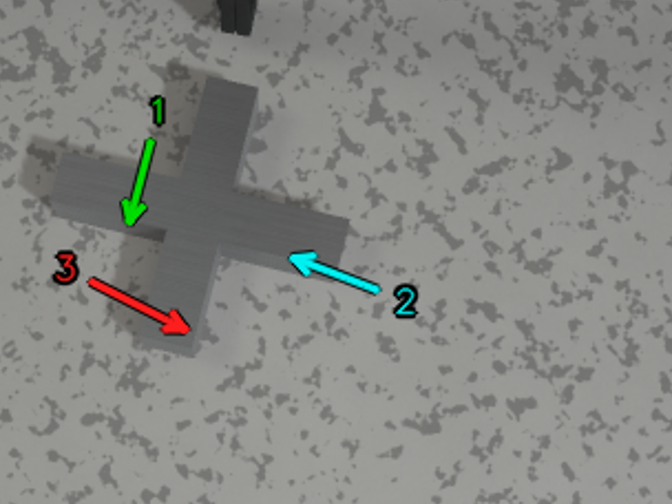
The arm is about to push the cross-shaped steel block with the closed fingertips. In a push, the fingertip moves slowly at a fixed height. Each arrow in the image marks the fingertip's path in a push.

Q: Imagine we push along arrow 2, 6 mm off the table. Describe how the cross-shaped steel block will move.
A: It slides along with almost no turn.
